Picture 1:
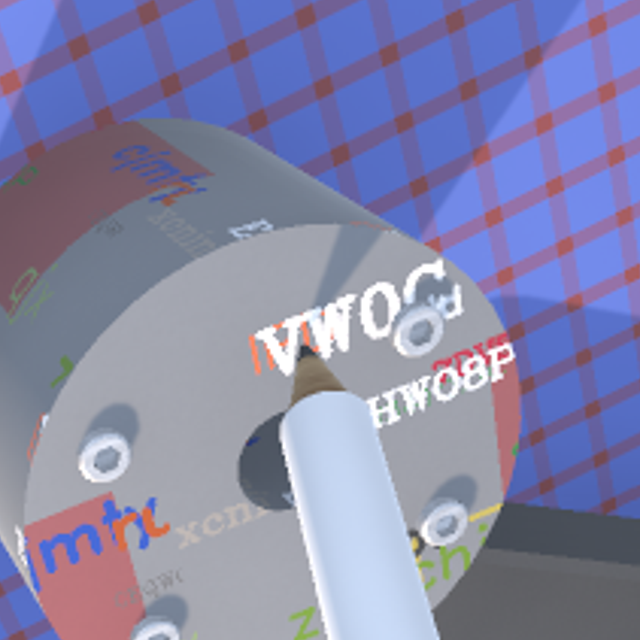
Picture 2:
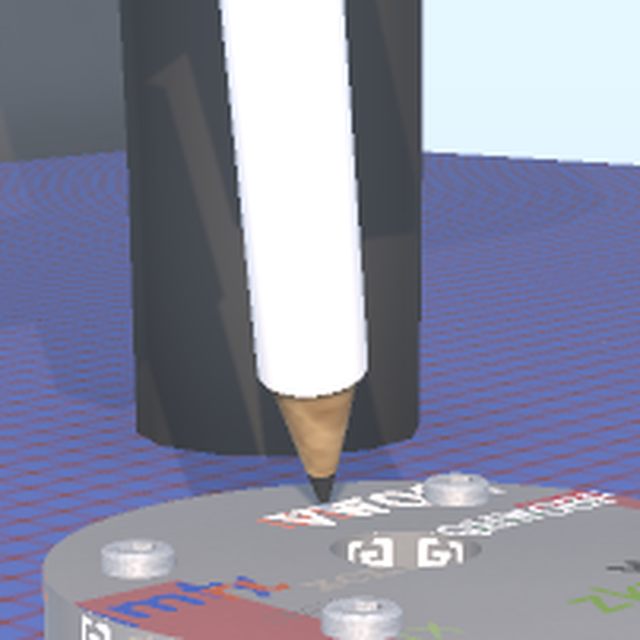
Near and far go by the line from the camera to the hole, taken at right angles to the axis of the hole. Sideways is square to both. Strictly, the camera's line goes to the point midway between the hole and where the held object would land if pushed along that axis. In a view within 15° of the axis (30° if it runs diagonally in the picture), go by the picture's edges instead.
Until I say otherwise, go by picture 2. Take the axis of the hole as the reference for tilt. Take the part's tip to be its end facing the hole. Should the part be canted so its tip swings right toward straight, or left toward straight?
Left
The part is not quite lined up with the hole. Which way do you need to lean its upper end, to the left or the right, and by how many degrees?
To the right, 4°
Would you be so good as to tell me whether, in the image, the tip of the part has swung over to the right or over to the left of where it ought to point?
It has swung 4° over to the right.
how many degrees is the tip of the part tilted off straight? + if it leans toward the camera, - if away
-21°
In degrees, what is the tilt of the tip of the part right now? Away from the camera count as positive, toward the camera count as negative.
+21°
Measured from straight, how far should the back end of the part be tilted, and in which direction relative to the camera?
21°, away from the camera
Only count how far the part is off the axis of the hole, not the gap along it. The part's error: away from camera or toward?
Away from the camera.
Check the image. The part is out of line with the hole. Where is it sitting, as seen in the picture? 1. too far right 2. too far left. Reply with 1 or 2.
2
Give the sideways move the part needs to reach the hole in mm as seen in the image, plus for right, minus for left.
+7.0 mm
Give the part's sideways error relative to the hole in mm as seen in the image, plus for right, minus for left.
-7.0 mm
